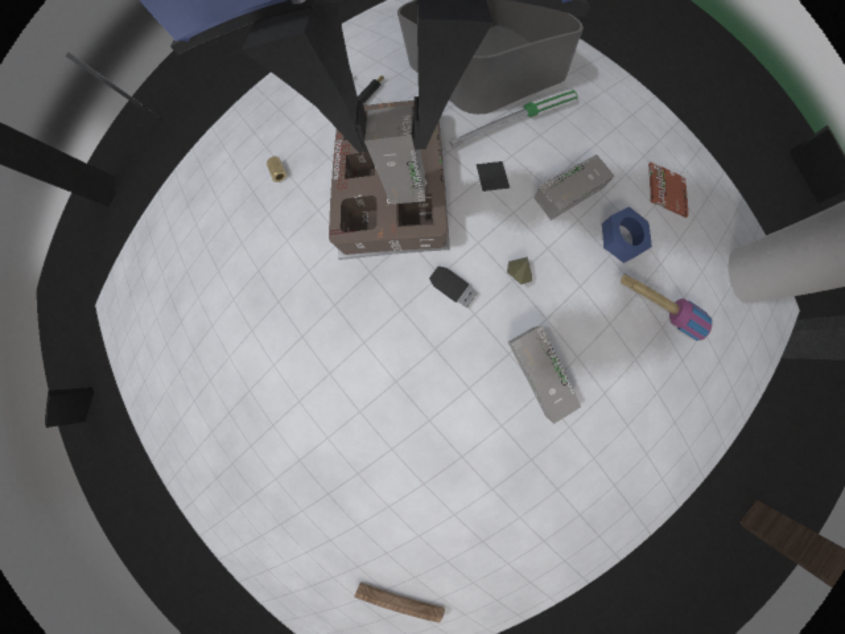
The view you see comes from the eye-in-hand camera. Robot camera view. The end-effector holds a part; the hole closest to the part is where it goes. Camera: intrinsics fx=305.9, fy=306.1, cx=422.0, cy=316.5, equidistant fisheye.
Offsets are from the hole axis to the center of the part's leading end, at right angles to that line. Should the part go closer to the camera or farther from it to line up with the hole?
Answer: Closer
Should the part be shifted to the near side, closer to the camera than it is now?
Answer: Yes
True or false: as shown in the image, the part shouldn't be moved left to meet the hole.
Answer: True
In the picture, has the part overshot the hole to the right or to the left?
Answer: It has overshot to the left.
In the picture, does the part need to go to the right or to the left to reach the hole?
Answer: It needs to go to the right.
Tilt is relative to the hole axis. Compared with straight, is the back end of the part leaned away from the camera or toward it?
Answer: Away from the camera
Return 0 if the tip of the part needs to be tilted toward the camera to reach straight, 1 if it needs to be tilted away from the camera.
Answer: 1
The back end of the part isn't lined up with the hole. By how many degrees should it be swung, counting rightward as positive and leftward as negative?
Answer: +2.6°
